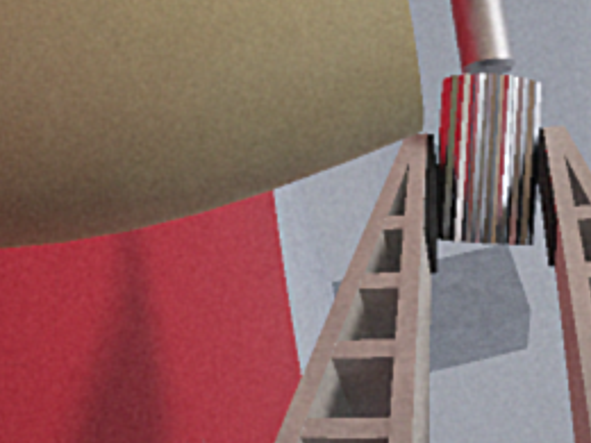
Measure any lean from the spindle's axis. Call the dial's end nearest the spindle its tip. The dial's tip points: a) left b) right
b
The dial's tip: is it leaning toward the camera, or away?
toward
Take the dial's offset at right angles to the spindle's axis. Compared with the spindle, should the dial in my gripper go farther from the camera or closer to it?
It should go farther from the camera.
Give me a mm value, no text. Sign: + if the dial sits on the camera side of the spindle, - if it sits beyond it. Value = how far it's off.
2.4
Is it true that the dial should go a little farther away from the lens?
Yes
